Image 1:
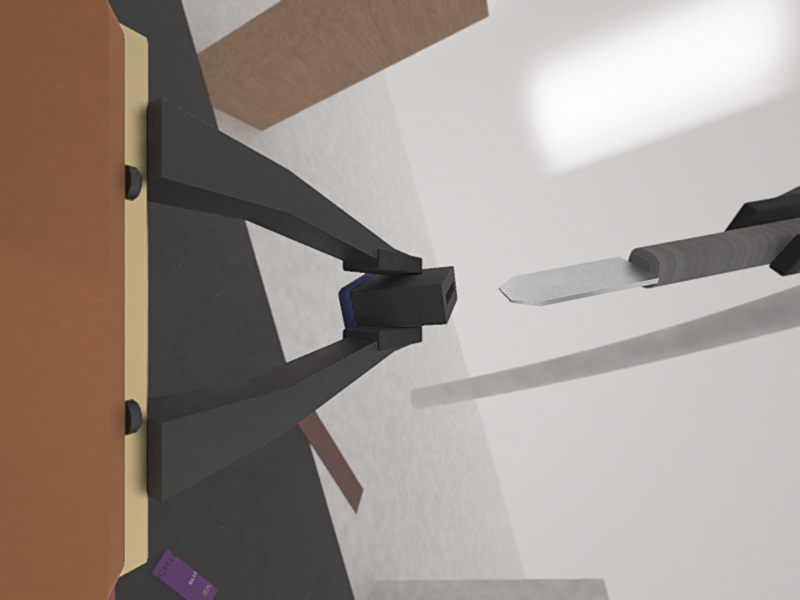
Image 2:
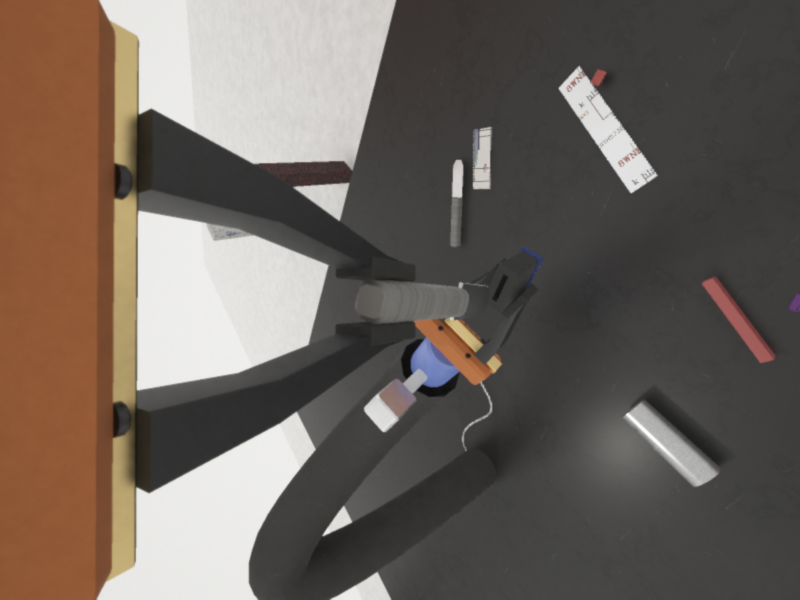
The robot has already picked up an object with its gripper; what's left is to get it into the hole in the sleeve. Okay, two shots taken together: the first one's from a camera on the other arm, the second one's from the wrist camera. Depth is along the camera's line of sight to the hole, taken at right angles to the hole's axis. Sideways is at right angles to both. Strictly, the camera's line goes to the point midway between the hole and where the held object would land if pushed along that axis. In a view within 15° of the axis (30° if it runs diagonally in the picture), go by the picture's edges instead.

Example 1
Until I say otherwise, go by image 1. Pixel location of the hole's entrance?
[450, 292]

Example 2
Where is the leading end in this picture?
[504, 294]

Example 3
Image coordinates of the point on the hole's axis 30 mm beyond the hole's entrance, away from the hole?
[537, 285]

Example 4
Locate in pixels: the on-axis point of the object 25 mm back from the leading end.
[570, 282]

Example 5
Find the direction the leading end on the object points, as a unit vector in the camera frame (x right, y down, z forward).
[-0.97, 0.18, -0.13]

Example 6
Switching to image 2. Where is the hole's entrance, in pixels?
[499, 288]

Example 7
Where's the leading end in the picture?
[487, 301]

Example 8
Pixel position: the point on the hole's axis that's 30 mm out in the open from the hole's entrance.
[476, 305]

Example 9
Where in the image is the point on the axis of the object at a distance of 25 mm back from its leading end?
[474, 301]

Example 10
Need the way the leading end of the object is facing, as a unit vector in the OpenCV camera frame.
[0.50, 0.00, 0.86]

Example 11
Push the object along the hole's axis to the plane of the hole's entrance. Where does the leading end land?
[501, 291]

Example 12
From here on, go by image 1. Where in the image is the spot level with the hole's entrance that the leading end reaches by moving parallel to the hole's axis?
[450, 298]

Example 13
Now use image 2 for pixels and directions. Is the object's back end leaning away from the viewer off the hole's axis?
no

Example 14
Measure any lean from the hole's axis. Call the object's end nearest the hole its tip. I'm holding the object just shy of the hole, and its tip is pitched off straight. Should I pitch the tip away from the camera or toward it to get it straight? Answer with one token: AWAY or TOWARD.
TOWARD

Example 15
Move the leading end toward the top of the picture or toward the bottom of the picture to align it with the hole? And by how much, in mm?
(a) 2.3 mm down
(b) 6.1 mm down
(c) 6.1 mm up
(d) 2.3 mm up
d

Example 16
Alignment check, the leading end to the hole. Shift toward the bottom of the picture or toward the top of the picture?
up

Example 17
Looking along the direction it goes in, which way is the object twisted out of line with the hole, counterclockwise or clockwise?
It's twisted 16° counterclockwise out of line.

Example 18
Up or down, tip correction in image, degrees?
Up 10°

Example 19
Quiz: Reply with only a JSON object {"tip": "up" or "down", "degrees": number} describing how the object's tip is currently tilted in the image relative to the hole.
{"tip": "down", "degrees": 10}

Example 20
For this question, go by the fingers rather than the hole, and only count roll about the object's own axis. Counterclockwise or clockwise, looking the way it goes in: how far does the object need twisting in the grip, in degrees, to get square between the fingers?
counterclockwise, 16 degrees
